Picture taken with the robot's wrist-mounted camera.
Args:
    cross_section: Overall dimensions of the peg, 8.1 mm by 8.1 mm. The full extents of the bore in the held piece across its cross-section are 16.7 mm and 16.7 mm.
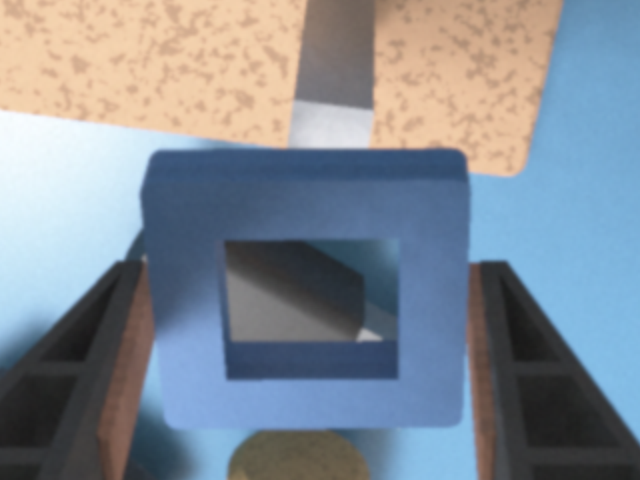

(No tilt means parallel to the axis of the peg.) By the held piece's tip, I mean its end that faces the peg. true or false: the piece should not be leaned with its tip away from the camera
false
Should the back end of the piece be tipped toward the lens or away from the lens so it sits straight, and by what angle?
Toward the lens, 3°
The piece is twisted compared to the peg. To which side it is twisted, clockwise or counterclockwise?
Counterclockwise
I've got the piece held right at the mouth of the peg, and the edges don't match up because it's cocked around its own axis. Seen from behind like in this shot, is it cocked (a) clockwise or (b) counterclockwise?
b
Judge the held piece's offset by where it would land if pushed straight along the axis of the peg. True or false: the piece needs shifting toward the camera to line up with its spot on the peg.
True
